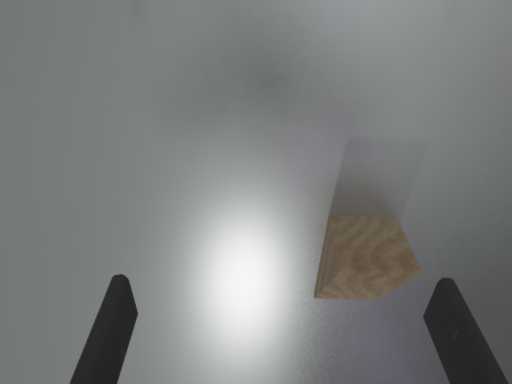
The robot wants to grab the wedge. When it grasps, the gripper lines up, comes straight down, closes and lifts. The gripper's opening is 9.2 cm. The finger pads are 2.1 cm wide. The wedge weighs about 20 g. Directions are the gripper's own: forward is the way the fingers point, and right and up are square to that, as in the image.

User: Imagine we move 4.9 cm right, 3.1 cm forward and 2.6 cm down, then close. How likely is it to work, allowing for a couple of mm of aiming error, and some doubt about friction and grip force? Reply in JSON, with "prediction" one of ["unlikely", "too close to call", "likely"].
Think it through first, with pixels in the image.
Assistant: Open fingertips: (282, 276) and (502, 278)
Their height above the table: 2.8 cm
Way in: clear.
The fingers overlap it by 0.4 cm from their tips.
Width at the pads: 3.2 cm
Once gripped, the pads press on it about 5° from head-on.
Weight: about 20 g
Center of mass: (359, 264), 1.7 cm horizontally from the middle of where it's gripped
The pads can hold that.
Answer: {"prediction": "likely"}

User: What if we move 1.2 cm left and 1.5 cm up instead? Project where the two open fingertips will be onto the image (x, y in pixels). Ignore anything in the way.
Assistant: (84, 260) and (399, 264)

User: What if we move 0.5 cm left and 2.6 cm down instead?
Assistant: (134, 341) and (395, 344)
